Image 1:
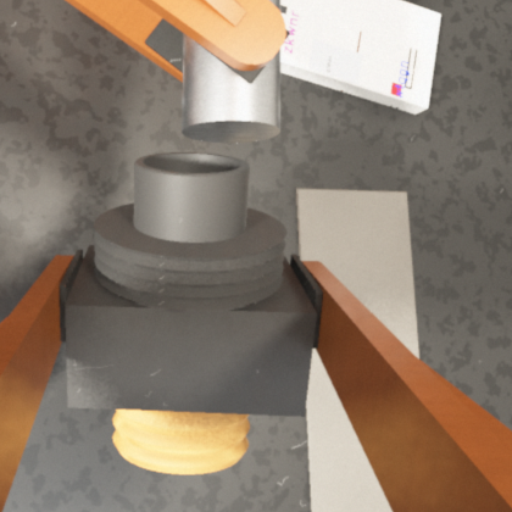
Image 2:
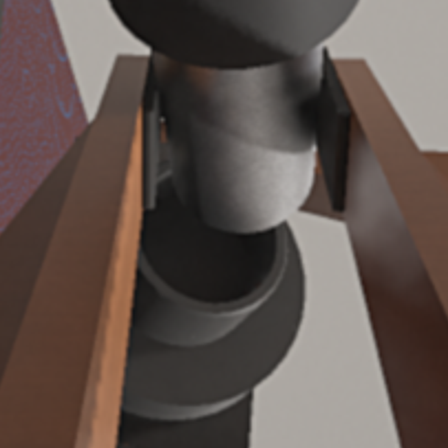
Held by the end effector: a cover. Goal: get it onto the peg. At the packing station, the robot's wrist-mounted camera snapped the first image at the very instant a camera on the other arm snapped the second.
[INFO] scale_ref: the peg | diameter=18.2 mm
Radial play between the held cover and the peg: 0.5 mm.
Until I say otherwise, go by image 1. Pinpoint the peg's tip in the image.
(230, 132)

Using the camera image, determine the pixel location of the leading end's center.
(191, 162)

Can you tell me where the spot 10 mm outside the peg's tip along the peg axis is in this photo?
(229, 185)

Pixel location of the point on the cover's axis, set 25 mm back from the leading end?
(186, 281)

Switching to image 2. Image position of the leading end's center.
(208, 231)

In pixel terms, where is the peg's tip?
(242, 167)

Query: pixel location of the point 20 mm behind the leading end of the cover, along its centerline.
(163, 284)

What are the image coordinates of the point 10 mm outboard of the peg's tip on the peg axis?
(243, 203)

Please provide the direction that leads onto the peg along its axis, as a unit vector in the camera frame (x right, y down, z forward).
[-0.07, -0.58, -0.81]

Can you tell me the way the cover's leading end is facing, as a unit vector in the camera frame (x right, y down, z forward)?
[0.30, -0.52, -0.80]

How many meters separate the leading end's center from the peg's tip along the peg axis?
0.0051 m

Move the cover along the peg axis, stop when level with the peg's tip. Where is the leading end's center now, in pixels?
(206, 214)

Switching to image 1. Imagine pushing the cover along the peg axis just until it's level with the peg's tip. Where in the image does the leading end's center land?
(192, 136)

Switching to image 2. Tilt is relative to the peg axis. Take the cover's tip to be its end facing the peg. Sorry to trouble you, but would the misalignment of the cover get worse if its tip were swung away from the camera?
No

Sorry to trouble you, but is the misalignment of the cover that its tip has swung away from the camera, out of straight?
No

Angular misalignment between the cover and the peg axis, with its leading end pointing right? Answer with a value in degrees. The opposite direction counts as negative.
21

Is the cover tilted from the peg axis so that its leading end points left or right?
Right

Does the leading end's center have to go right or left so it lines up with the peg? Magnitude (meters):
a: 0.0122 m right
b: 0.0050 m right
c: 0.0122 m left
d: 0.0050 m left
b

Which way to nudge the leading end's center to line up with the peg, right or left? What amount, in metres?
0.0050 m right

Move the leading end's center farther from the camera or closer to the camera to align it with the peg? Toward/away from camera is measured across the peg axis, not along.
Farther

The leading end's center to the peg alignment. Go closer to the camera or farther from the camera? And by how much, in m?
0.0062 m farther
